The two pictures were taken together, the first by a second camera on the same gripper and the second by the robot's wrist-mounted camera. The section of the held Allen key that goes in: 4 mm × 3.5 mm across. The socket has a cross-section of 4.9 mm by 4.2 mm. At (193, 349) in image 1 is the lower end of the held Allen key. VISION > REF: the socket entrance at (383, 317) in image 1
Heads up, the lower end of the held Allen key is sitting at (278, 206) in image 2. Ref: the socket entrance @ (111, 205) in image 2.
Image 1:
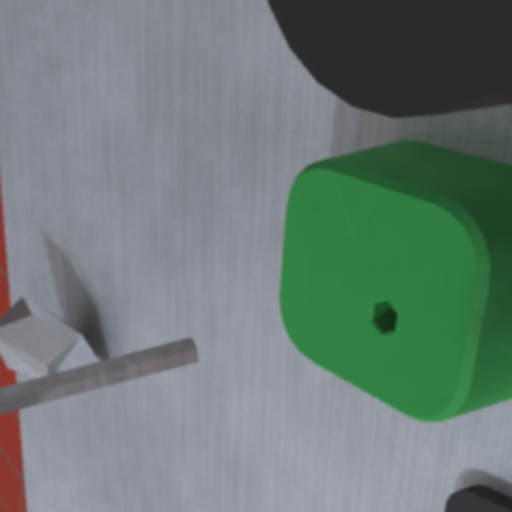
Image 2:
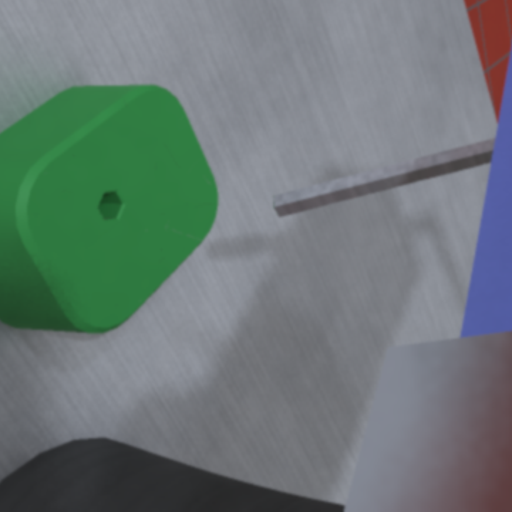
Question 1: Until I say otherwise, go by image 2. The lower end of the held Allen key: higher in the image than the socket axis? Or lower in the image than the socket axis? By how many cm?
Higher, 0.1 cm
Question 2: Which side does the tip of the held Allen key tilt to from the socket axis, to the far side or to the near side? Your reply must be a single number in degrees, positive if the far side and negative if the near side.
-7
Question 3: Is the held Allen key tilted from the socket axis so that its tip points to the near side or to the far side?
Near side
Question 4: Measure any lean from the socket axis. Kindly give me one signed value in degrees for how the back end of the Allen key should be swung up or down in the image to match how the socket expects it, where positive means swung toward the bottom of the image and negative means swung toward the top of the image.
+15°
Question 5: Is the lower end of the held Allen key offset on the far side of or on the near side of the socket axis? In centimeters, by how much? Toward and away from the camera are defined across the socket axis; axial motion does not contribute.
Far side, 0.3 cm
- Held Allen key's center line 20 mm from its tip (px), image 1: (48, 388)
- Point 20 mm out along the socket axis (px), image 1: (258, 353)
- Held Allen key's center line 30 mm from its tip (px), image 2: (460, 158)
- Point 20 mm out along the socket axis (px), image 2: (219, 208)
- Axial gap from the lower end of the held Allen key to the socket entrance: 2.8 cm
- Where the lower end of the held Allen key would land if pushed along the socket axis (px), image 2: (128, 202)
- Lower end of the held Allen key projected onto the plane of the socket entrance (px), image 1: (369, 299)
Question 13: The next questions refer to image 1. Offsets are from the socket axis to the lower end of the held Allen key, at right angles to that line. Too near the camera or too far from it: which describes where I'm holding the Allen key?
Too far from it.
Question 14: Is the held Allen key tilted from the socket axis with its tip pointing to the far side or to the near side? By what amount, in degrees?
Near side, 17°
